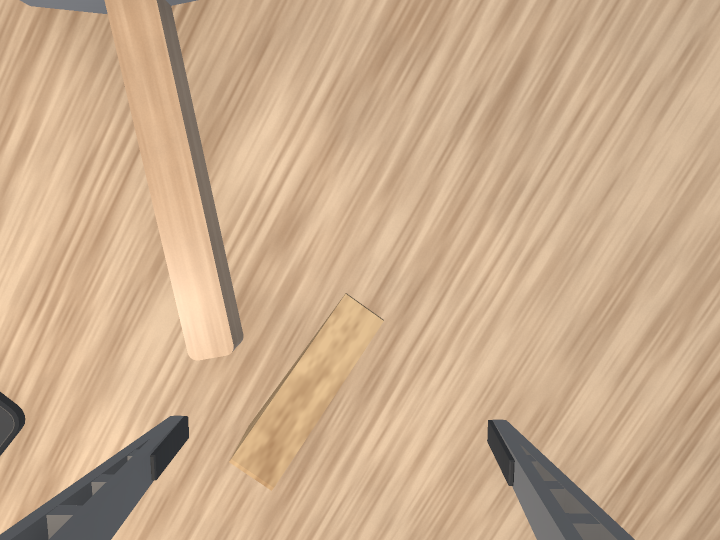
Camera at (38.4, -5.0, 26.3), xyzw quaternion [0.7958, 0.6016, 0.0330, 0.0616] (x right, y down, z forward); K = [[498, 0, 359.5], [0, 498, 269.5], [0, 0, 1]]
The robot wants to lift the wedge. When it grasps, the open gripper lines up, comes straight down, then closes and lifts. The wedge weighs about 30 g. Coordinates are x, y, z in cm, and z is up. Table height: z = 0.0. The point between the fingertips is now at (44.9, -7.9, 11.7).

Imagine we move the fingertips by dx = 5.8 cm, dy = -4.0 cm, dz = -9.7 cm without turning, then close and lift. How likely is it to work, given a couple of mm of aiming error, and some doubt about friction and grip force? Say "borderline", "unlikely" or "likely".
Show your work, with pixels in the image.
Open fingertips: (218, 463) and (395, 466)
Their height above the table: 1.9 cm
Way in: clear.
The fingers overlap it by 1.9 cm from their tips.
They meet a corner or a slope.
That's too steep for friction to hold.
Answer: unlikely
